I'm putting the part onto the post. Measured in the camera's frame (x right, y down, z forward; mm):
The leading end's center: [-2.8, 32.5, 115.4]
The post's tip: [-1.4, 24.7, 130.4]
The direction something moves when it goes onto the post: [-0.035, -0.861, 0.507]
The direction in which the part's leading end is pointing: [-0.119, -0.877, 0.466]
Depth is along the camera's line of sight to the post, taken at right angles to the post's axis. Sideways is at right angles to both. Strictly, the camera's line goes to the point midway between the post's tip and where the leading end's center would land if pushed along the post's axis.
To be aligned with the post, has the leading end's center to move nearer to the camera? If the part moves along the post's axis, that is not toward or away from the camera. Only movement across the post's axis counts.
no

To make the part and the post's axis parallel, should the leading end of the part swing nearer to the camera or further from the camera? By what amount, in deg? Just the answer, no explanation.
further, 2°

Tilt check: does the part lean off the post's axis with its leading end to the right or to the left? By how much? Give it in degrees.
left, 5°

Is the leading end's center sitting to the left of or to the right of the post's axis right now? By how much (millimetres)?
left, 1.9 mm
